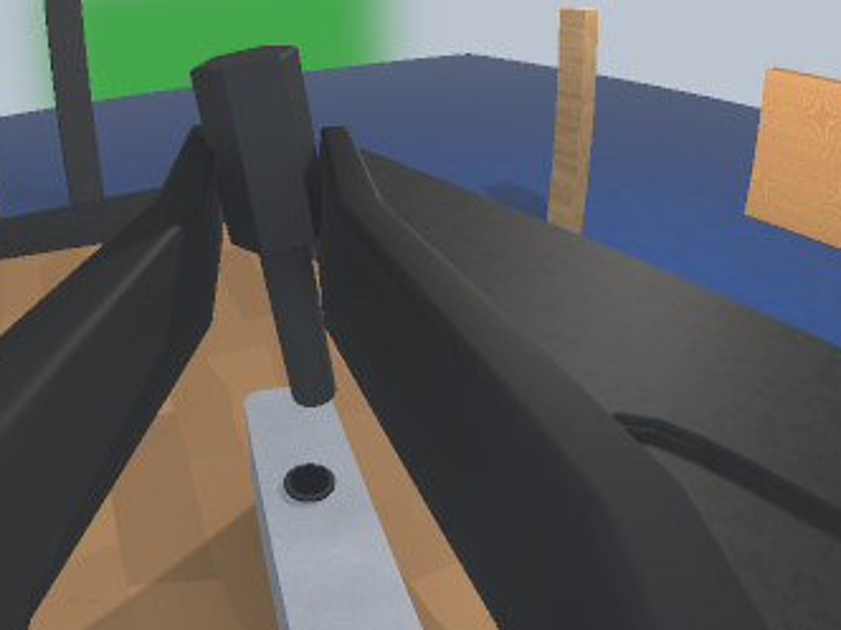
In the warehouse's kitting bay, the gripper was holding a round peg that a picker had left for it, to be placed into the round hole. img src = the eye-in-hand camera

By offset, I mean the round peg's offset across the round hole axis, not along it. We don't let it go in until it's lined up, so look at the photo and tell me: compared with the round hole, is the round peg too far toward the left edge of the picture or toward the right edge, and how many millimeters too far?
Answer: Toward the right edge, 1 mm
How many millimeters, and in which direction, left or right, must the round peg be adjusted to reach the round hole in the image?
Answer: 1 mm, left
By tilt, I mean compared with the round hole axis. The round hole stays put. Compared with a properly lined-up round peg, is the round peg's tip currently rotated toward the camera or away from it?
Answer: The tip is rotated 3° away from the camera.
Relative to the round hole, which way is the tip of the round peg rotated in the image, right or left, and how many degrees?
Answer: Right, 8 degrees
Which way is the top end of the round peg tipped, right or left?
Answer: It's tipped left.
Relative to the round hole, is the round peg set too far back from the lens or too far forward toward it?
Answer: Too far forward toward the lens, 15 mm.
